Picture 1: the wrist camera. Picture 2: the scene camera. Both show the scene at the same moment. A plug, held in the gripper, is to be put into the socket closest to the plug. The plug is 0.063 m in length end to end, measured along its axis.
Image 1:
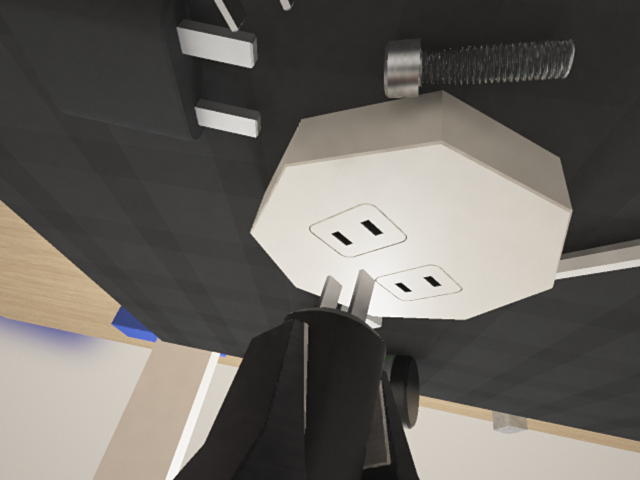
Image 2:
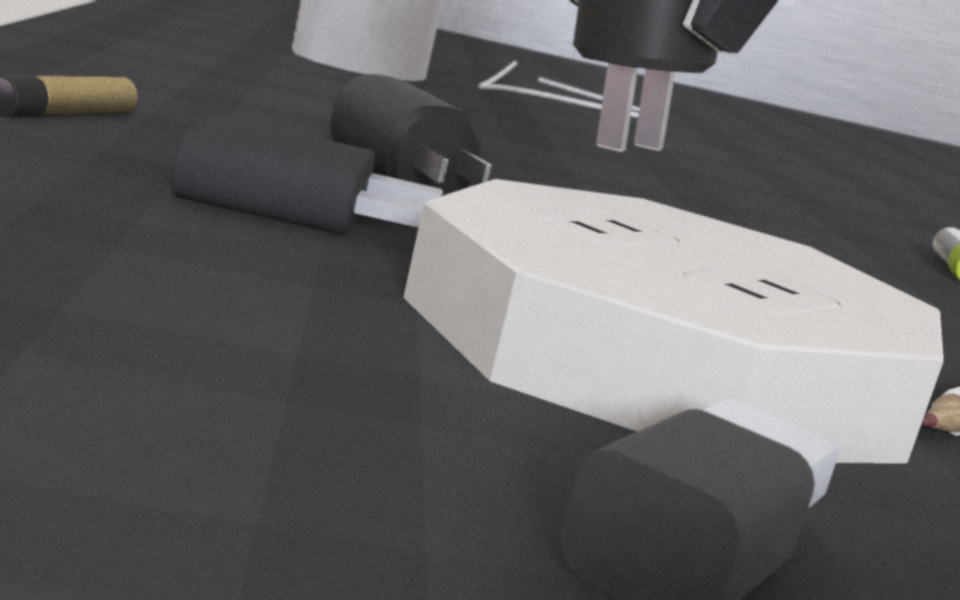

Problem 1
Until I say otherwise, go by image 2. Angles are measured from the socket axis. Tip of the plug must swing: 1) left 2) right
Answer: 1
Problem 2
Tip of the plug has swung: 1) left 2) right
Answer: 2
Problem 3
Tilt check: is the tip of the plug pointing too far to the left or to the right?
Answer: right
